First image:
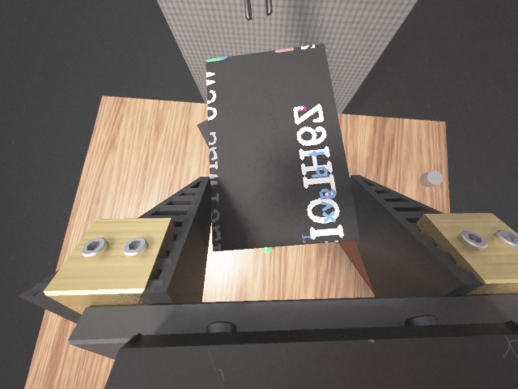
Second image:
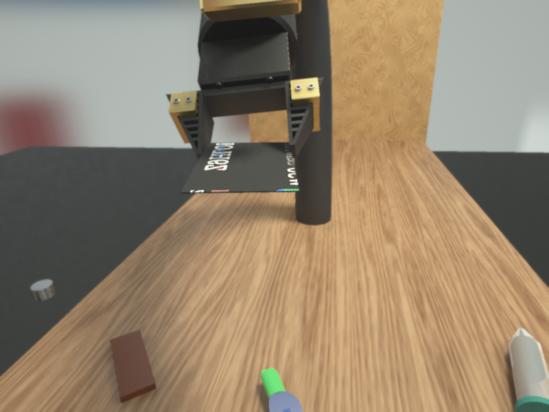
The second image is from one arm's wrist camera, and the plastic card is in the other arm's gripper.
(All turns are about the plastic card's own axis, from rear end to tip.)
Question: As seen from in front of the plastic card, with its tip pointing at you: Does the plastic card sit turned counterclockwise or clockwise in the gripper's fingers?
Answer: clockwise

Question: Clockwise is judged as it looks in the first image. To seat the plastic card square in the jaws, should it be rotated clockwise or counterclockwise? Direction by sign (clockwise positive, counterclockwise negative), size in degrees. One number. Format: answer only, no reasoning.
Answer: 6

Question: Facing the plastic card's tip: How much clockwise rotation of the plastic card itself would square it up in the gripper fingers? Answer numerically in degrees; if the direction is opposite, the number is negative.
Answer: -6
